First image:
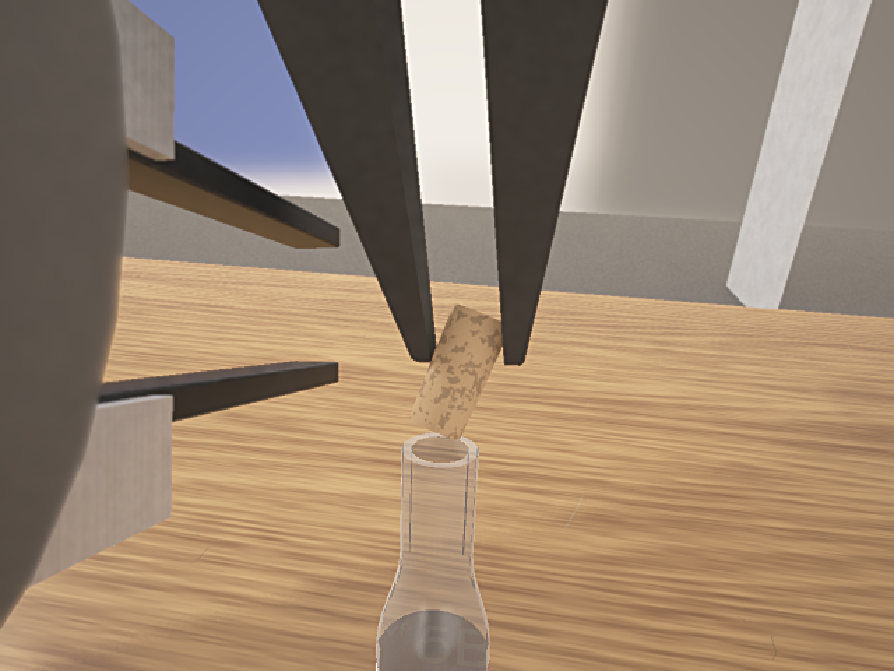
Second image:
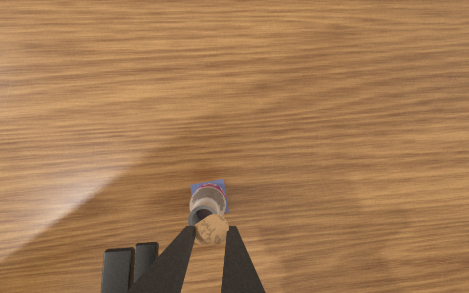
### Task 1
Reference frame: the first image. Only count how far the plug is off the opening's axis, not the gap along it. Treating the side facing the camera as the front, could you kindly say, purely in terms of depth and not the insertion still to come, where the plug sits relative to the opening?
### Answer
In front of it
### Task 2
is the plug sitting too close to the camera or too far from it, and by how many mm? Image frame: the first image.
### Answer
too close to the camera, 5.7 mm
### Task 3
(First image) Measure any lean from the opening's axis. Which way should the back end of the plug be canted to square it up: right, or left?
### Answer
It should be canted left.
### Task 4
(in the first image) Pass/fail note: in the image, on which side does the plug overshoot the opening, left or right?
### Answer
Left
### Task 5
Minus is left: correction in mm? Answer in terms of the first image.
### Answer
1.6 mm
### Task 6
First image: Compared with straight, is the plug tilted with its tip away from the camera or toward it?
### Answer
It's tilted with its tip toward the camera.
